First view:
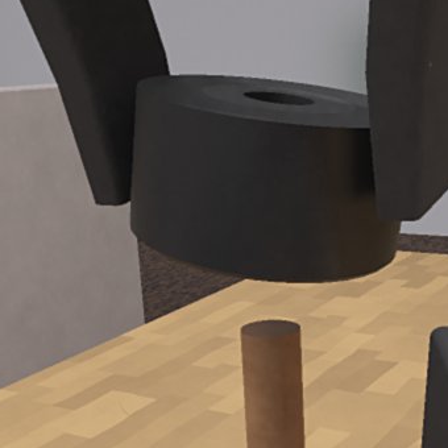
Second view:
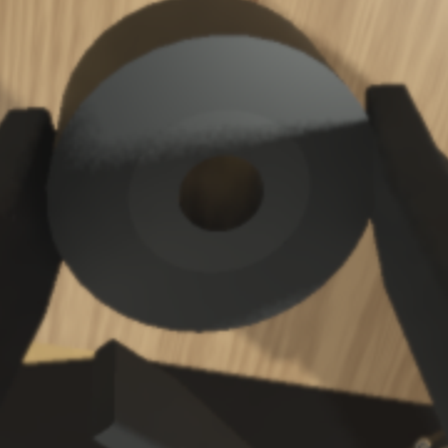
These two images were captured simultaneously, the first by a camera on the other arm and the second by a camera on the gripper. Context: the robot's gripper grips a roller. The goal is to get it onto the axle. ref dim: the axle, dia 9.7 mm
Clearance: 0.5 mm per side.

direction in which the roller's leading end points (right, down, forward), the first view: [-0.11, 0.92, 0.38]
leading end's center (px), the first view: (263, 237)

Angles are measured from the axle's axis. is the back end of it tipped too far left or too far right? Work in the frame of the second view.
right

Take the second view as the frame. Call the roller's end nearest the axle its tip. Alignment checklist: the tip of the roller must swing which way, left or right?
right
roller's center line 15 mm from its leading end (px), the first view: (274, 141)
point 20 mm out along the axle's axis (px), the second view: (202, 139)
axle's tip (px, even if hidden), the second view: (212, 88)
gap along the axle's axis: 14.8 mm
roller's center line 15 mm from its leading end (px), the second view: (215, 171)

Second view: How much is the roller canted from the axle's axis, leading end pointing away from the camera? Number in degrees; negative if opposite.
2

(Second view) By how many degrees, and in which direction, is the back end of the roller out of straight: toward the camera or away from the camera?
2°, toward the camera
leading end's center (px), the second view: (203, 126)
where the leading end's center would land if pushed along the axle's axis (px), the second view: (210, 90)
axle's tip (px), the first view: (270, 328)
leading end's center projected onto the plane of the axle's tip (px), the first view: (267, 328)

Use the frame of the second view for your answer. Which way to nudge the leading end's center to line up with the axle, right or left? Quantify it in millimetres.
0.2 mm right

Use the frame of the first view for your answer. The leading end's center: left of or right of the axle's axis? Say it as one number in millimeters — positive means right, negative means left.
-0.4

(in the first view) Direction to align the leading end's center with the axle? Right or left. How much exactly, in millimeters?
0.4 mm right
